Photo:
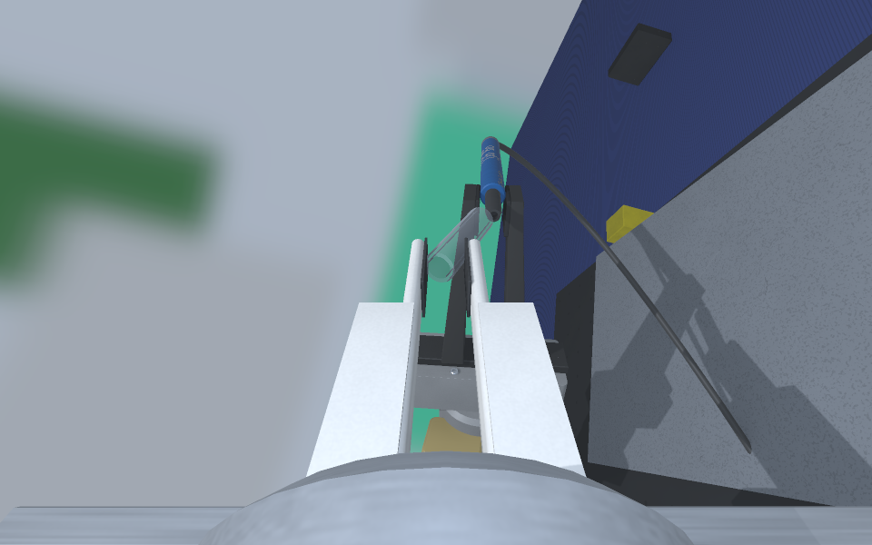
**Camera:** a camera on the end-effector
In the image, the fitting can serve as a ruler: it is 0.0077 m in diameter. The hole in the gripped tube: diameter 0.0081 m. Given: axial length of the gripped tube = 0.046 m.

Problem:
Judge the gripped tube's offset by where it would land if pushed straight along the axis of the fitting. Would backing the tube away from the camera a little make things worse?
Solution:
No

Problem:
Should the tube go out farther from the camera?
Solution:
Yes

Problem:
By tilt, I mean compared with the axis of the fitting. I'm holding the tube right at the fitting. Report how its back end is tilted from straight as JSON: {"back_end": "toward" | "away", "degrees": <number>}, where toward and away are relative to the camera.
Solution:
{"back_end": "toward", "degrees": 2.2}

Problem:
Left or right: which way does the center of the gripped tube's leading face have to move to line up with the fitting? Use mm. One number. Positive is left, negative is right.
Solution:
-5.7

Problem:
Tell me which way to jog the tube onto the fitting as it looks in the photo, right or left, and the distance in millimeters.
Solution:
Right, 5.7 millimeters

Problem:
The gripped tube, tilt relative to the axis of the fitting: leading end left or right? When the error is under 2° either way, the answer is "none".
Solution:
right

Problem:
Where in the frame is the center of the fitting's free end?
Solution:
[493, 215]

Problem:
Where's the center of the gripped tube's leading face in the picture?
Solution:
[480, 219]

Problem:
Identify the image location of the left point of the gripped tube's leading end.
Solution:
[468, 218]

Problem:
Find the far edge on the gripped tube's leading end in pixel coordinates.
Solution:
[480, 231]

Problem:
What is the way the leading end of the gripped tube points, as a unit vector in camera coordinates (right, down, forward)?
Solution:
[0.37, -0.45, 0.81]

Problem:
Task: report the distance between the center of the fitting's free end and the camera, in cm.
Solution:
17.7 cm

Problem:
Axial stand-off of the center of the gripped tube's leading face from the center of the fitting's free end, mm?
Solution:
6.1 mm

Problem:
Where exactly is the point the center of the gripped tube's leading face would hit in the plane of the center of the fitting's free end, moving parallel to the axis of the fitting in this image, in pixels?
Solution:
[480, 214]

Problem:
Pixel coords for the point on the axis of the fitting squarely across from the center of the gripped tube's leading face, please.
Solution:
[494, 221]
